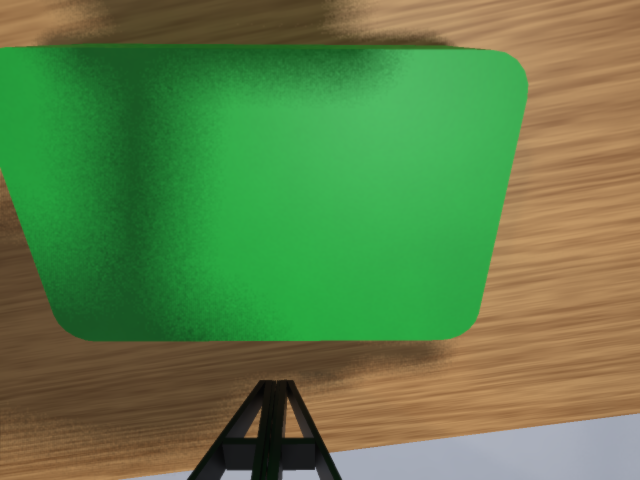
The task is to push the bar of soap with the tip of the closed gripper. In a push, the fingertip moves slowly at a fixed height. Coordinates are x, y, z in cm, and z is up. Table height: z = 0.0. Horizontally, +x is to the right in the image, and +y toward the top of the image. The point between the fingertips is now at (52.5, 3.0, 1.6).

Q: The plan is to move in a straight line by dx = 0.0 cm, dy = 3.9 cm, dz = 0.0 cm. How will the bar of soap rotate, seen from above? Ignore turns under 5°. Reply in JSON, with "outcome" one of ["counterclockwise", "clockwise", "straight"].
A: {"outcome": "straight"}

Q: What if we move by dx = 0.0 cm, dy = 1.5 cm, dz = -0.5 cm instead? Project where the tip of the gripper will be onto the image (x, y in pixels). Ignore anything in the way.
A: (275, 333)

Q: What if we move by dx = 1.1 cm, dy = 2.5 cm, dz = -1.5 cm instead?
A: (317, 280)
